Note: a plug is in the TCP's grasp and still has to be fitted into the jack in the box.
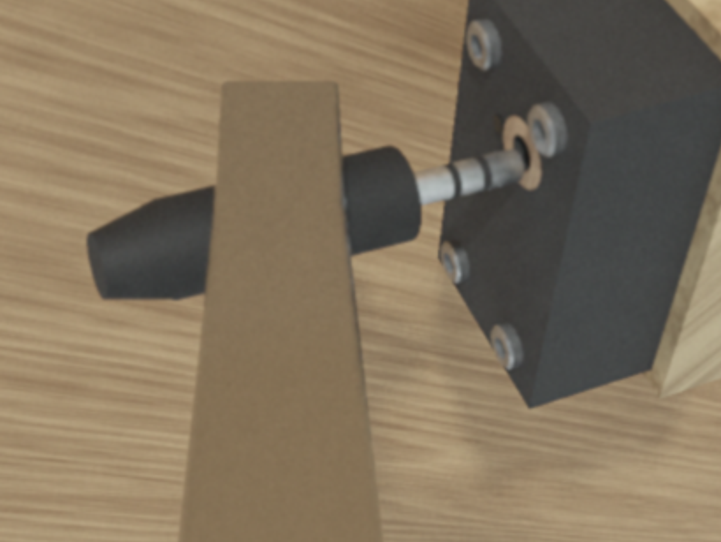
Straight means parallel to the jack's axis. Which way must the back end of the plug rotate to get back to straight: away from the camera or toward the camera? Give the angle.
Away from the camera, 5.1°
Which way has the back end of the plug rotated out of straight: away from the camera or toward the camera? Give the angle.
Toward the camera, 5.1°
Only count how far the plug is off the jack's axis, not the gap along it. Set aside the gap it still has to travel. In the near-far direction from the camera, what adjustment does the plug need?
Move it nearer the camera.
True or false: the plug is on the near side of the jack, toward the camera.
False
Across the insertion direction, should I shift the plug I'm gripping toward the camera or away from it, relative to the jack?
I should shift it toward the camera.
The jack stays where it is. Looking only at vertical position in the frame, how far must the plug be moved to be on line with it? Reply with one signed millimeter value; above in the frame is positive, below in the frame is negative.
+1.0 mm
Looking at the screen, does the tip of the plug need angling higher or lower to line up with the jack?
Higher
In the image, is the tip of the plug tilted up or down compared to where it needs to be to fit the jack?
down
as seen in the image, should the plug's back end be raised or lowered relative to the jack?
it should be lowered.
